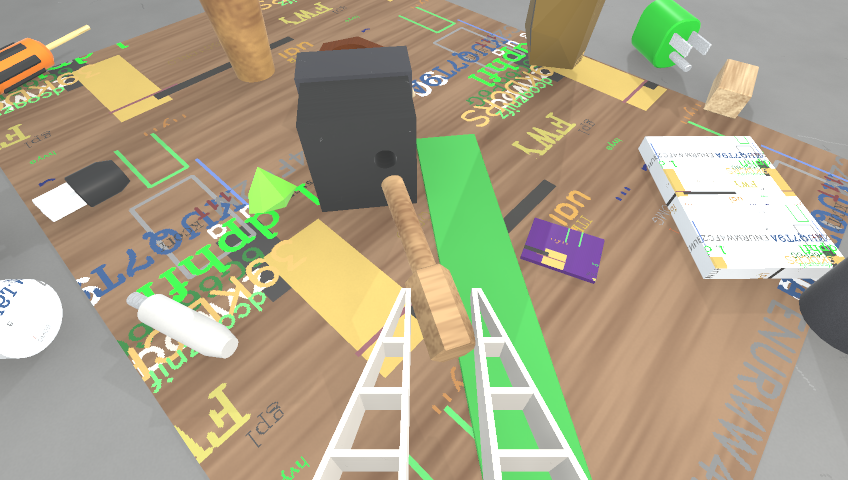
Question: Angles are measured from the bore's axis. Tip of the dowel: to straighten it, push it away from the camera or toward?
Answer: Away
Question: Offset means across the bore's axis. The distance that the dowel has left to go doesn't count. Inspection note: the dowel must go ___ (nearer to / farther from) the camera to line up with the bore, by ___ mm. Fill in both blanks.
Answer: Nearer to, 1 mm
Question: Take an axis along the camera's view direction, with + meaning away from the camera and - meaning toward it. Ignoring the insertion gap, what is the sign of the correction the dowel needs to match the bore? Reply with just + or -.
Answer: -
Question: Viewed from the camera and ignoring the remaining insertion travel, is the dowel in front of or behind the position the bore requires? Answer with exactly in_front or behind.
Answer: behind
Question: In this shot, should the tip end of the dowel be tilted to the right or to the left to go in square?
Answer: It should be tilted to the right.
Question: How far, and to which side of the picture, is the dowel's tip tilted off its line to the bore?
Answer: 10.6° to the left
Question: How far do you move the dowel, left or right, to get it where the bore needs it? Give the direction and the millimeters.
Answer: 1 mm left
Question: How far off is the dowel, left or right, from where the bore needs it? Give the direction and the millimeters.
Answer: 1 mm right
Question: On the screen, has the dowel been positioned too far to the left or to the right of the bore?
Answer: It has been positioned too far to the right.
